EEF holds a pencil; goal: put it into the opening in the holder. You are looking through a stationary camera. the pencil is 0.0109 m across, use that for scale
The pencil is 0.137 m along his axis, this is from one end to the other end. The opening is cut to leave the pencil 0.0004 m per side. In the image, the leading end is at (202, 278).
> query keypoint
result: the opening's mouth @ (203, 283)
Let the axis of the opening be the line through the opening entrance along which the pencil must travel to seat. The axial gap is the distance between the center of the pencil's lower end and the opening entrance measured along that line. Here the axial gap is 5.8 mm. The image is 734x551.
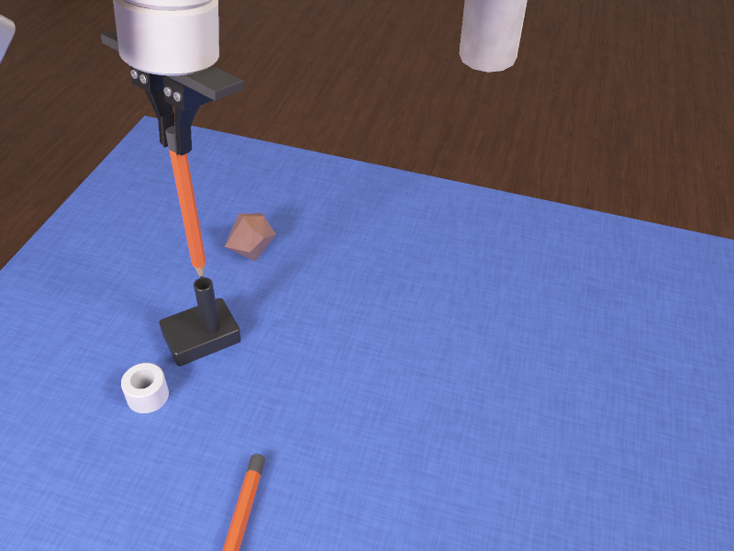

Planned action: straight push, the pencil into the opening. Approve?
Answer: Yes. It's lined up and straight, so slide it straight in.
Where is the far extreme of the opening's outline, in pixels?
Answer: (202, 278)
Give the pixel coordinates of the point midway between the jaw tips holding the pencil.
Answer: (176, 148)
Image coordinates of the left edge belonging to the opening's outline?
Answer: (195, 285)
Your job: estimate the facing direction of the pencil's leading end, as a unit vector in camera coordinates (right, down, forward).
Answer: [-0.04, 0.69, 0.72]
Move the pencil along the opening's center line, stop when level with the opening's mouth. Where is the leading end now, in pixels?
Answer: (203, 283)
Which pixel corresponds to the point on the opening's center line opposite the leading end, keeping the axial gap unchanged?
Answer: (202, 278)
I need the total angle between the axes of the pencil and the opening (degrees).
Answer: 0°
